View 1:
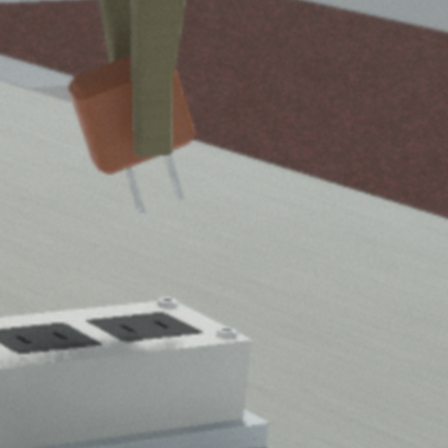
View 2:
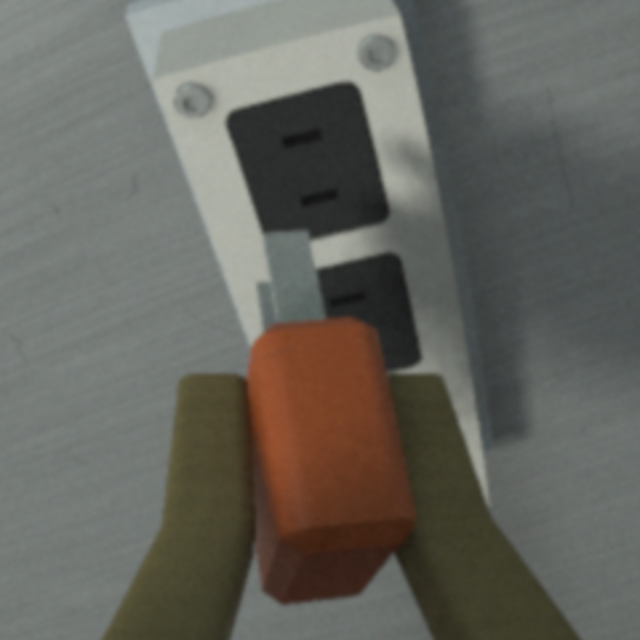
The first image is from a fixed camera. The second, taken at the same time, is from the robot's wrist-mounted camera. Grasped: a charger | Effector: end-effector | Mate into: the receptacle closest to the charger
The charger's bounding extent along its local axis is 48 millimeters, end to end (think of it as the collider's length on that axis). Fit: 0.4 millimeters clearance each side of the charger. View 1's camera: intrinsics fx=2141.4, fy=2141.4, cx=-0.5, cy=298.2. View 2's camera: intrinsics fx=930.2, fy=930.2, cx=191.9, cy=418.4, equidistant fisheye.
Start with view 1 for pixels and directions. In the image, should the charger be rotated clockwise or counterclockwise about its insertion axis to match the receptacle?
counterclockwise
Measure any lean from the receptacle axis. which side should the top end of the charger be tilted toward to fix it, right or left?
right
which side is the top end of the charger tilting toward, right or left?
left
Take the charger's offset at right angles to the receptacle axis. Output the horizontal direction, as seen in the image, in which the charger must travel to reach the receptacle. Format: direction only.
left
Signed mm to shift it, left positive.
1.8 mm
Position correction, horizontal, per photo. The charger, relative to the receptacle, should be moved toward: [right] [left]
Left
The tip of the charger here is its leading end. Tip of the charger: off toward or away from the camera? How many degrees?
Away, 15°
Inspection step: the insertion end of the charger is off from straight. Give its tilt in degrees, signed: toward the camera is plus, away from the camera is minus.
-15°
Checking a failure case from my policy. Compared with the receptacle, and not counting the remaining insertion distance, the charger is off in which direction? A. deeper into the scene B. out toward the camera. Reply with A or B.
A
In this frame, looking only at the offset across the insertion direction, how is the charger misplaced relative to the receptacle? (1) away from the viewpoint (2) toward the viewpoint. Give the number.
1
